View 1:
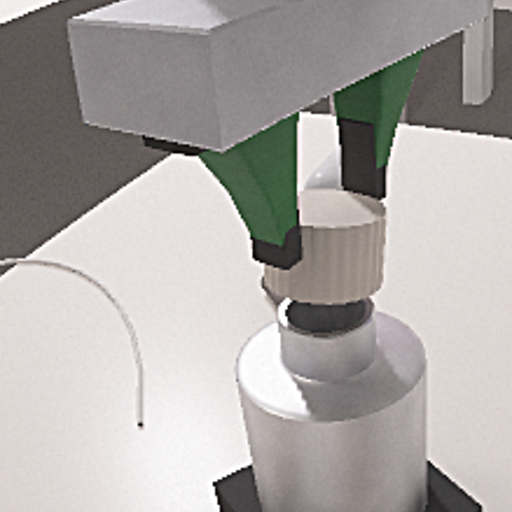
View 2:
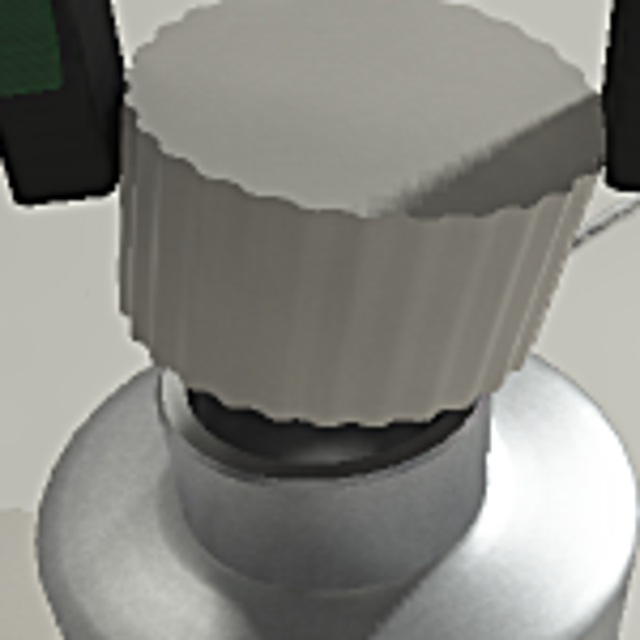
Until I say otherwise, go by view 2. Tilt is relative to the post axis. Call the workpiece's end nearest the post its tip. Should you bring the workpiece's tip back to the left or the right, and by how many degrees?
The right, 10°

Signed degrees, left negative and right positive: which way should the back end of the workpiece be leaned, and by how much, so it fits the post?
-10°

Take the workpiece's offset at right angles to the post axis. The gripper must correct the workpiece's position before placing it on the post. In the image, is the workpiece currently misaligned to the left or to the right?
To the right
